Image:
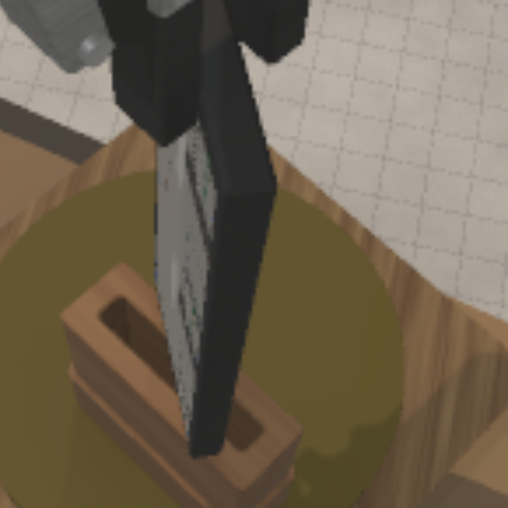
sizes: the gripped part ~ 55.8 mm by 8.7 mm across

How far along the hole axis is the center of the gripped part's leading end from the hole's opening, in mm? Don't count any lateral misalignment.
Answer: Hard to tell from this far: about 0 to 15 mm. A closer look would help.
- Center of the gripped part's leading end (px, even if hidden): (186, 362)
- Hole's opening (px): (180, 371)
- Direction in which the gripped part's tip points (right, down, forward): [-0.12, 0.41, 0.90]
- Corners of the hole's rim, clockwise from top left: (96, 315), (121, 293), (266, 429), (242, 453)

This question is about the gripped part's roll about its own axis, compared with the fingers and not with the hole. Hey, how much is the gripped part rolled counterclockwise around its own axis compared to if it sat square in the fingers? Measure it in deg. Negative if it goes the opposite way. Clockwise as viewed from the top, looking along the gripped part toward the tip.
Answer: -32

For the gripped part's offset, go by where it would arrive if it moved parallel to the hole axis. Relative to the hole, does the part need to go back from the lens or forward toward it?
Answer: Forward toward the lens, 2.2 mm.

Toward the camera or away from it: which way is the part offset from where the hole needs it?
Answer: Away

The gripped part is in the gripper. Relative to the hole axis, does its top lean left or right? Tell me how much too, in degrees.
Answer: Right, 2°

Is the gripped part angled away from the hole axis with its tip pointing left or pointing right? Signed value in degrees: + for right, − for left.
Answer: -2

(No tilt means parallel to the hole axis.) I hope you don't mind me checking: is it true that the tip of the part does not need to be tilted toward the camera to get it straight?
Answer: Yes

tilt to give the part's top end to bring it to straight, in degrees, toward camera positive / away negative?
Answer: +2°

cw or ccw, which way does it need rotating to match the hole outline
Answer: ccw
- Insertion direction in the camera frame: [-0.08, 0.38, 0.92]
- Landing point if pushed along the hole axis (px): (186, 364)
